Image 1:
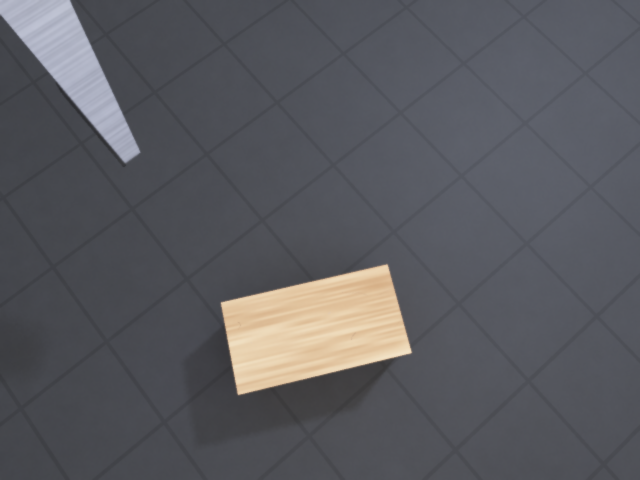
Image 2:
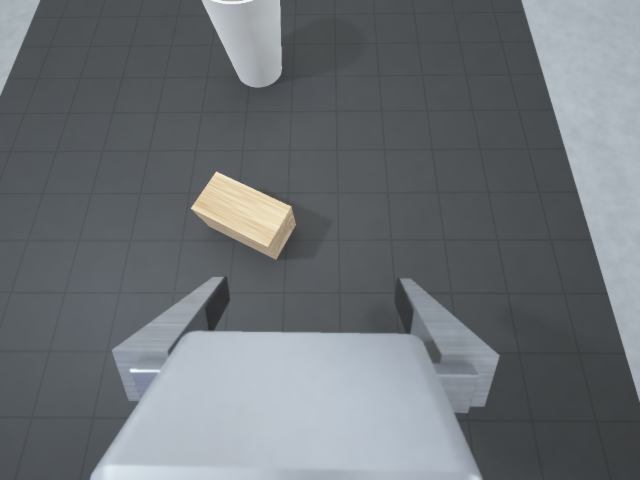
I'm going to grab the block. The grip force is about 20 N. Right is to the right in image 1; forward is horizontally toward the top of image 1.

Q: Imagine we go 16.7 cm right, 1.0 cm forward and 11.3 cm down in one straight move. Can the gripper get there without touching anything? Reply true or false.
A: false
